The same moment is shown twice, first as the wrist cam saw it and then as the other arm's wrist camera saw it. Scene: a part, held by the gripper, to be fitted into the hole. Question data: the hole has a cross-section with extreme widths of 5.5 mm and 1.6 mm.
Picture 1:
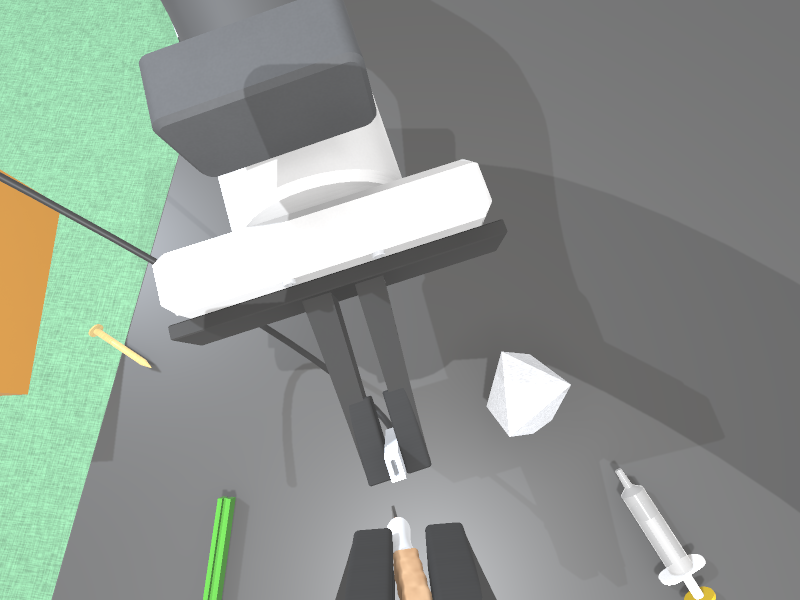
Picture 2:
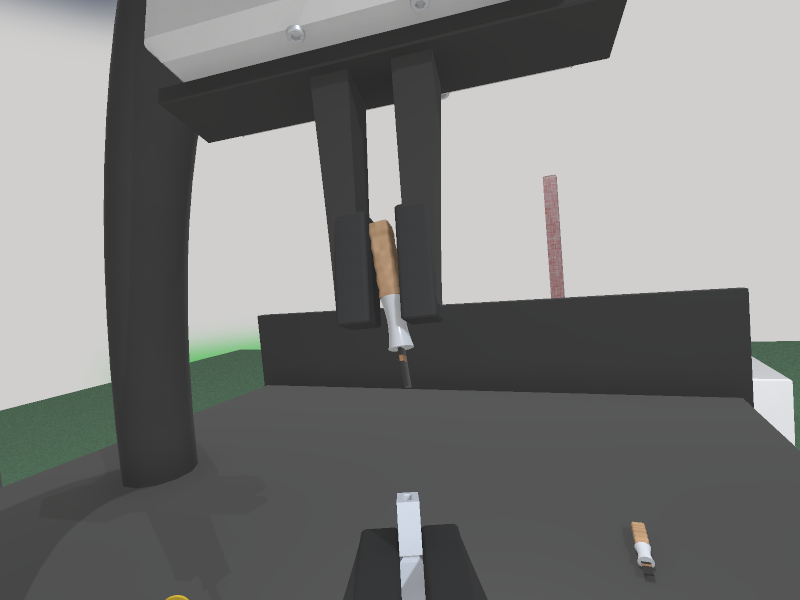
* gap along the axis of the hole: 25.1 mm
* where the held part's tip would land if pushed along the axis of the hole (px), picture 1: (393, 479)
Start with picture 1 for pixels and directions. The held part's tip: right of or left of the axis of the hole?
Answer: left
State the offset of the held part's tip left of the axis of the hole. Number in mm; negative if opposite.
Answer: +0.6
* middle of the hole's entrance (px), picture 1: (395, 468)
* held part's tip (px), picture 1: (393, 513)
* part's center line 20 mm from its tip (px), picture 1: (404, 556)
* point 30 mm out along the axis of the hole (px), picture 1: (395, 508)
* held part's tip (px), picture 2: (407, 387)
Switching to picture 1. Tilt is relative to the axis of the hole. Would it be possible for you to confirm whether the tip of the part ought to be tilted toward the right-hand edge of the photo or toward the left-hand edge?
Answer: It ought to be tilted toward the right-hand edge.
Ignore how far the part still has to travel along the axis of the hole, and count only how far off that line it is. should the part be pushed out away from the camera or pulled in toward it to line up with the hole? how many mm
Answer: pulled in toward the camera, 3.7 mm
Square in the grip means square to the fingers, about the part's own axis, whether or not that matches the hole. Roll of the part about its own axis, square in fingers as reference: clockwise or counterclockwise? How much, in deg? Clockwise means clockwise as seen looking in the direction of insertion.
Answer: 0°
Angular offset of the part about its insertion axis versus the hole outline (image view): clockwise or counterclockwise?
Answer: clockwise
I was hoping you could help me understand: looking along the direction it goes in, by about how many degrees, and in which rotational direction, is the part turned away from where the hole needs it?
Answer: 14° clockwise
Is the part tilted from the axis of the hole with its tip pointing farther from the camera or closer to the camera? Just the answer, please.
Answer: closer
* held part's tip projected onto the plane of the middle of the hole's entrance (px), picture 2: (414, 493)
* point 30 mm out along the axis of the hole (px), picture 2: (400, 367)
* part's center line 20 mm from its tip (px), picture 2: (395, 311)
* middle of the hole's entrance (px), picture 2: (407, 497)
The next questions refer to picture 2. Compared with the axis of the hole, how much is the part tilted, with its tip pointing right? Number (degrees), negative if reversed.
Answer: +6
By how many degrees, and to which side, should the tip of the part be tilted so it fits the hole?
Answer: 6° to the left
